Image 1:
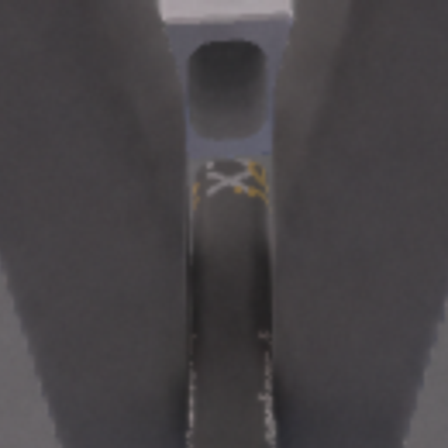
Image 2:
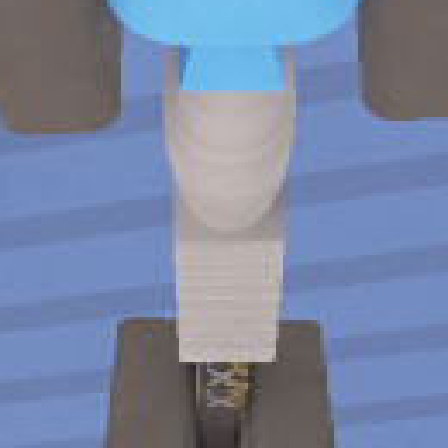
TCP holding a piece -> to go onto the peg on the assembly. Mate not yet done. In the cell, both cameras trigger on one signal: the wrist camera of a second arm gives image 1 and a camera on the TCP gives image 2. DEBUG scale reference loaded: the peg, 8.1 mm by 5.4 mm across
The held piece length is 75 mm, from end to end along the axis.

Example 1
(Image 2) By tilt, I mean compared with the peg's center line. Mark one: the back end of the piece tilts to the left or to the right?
left
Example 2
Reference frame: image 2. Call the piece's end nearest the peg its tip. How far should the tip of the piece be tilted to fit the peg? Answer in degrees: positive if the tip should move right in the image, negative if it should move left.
-2°
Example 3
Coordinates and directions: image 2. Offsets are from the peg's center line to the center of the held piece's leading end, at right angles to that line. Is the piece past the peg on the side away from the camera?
No
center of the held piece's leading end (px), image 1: (227, 92)
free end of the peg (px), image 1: (231, 208)
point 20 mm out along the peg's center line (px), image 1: (232, 38)
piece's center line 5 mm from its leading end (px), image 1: (224, 46)
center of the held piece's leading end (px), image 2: (226, 310)
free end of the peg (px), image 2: (223, 359)
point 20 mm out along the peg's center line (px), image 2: (234, 250)
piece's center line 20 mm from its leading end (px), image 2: (228, 199)
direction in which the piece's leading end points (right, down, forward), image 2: [0.01, 0.41, 0.91]
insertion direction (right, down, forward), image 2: [-0.04, 0.48, 0.88]
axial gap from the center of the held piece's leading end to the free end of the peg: 11.5 mm
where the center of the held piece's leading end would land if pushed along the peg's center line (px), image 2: (220, 369)
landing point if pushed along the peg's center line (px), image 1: (227, 193)
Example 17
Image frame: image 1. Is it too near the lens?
Yes
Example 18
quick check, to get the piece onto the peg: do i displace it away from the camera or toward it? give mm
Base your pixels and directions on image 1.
away from the camera, 1.3 mm
